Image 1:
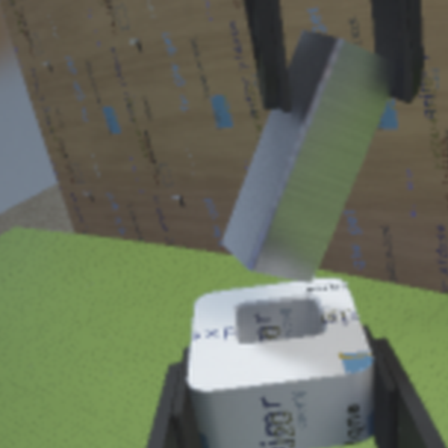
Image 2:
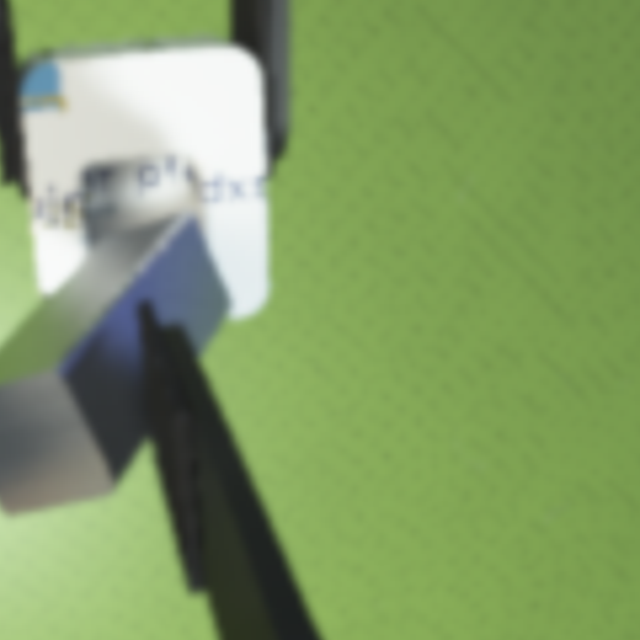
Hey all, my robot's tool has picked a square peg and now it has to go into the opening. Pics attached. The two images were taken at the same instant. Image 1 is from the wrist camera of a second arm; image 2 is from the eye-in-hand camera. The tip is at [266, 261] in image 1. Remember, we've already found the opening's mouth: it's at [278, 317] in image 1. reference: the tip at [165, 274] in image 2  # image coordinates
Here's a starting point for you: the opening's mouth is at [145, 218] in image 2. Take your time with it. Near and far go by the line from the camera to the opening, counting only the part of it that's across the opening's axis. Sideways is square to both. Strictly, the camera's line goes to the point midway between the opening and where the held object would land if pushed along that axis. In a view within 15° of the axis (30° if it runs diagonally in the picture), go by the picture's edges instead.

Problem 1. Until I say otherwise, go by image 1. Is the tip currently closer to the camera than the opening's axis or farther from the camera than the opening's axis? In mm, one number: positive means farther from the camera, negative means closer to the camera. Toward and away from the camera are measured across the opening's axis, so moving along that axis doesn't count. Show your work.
Image 1: tip at [266, 261], opening at [278, 317]
Image 2: tip at [165, 274], opening at [145, 218]
Let g be the gap along the axis, d the offset away from image 1's camera, and s the offset to the right in image 1
s ≈ -1.0 mm
In image 1 it looks 11.8 mm out along the axis: 0.89 g + 0.46 d = 11.8
In image 2 it looks 8.2 mm out along the axis: 0.3 g + 0.88 d - 0.38 s = 8.2
Solving: g = 10.5 mm, d = 5.3 mm
So: 5.3

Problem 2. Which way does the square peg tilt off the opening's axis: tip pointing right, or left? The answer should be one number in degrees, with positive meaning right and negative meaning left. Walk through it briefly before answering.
Tip at [266, 261]
30 mm back along its center line: [320, 126]
If it were straight, that would be at [248, 119]
The difference has a component of 71.5 px right
At about 5.19 px/mm, that's 71.5 / 5.19 = 13.8 mm
Its tail end leans asin(13.8 / 30) = 27° that way, so its tip points left
So: -27

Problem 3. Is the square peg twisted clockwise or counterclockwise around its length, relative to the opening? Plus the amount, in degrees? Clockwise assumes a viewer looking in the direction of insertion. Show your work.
Across its tip, its midline runs from [233, 254] to [298, 269]
Matched to the opening, that would run from [230, 249] to [301, 274]
So it's rolled about 21° counterclockwise
So: 21° counterclockwise

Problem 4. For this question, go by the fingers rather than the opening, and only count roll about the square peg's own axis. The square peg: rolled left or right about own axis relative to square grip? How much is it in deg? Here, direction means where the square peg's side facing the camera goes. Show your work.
Across its tip, its midline runs from [233, 254] to [298, 269]
Square in the fingers, that would run from [230, 250] to [301, 273]
So it's rolled about 20° right
So: 20° right
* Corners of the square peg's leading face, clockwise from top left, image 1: [219, 240], [282, 254], [314, 284], [247, 270]
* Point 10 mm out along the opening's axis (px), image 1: [272, 273]
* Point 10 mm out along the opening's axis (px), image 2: [155, 237]
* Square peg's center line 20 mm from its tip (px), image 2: [115, 337]
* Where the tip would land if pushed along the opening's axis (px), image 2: [154, 253]
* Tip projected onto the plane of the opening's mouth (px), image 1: [272, 306]

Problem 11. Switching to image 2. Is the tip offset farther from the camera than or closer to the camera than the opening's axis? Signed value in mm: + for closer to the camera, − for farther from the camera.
-5.3

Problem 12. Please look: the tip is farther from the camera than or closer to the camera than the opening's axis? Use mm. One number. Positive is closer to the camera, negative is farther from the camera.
-5.3
